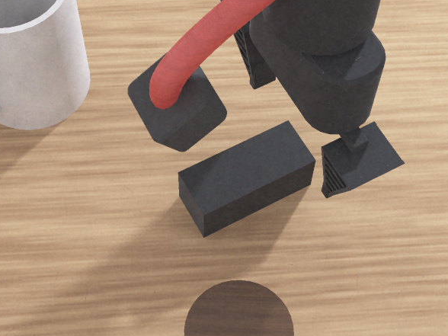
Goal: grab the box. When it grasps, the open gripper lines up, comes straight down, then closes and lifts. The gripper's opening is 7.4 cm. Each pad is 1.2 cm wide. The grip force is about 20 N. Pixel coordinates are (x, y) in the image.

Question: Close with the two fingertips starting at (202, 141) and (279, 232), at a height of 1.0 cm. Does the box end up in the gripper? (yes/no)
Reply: yes
